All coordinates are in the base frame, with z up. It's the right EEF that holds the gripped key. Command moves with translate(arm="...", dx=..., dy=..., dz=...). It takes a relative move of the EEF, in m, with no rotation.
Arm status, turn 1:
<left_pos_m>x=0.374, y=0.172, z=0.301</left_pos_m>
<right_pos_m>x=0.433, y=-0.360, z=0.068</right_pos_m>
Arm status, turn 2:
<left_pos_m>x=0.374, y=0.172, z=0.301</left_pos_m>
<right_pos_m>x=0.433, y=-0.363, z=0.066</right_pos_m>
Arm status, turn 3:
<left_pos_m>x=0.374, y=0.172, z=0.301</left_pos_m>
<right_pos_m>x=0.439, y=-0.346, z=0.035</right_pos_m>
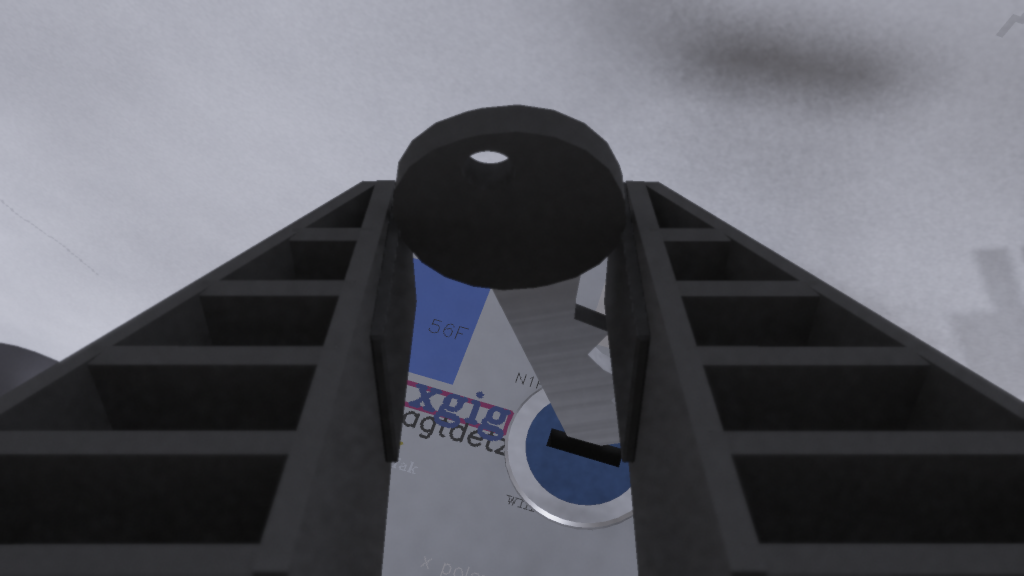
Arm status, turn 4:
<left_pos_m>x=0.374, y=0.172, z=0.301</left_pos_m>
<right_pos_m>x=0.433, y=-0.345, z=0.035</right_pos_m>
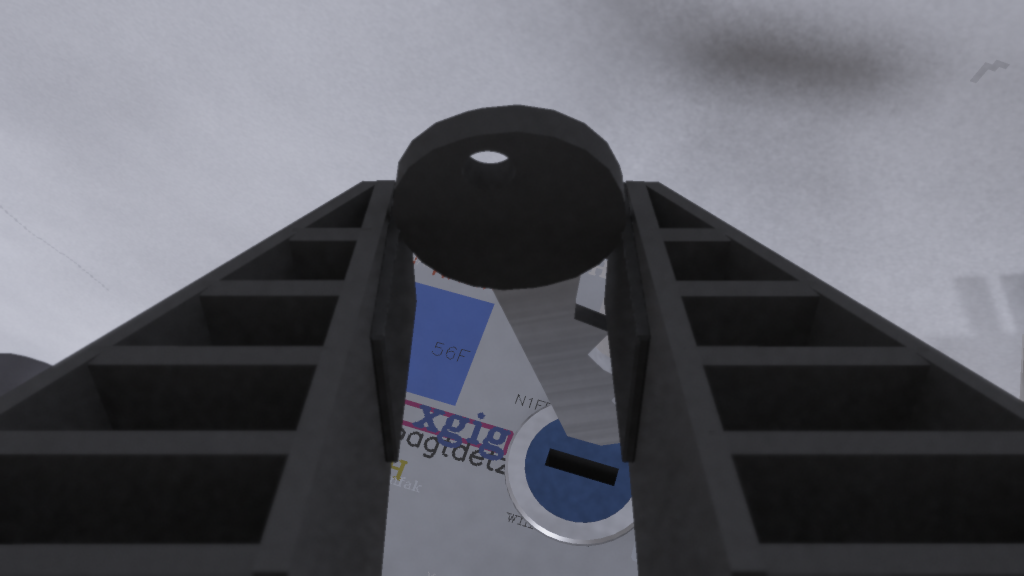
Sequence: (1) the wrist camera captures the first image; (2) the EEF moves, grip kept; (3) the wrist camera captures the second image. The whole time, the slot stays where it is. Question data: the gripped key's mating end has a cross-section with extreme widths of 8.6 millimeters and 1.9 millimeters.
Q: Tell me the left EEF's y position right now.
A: 0.172 m
